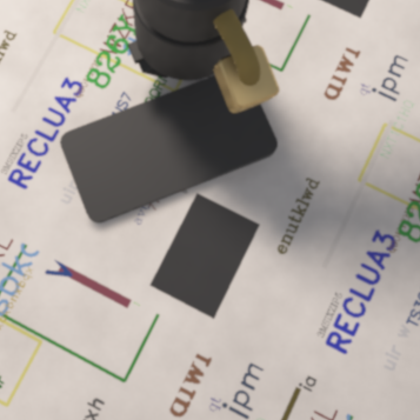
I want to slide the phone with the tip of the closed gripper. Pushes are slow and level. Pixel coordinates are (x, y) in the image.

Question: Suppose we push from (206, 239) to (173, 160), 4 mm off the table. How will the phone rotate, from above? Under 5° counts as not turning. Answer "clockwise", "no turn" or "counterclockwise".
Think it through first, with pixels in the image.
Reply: In the image, it goes mostly up.
The center of mass is at (168, 144).
The push's line passes through the center of mass.
Pushing up, through the center of mass, slides it with almost no turn.
Answer: no turn
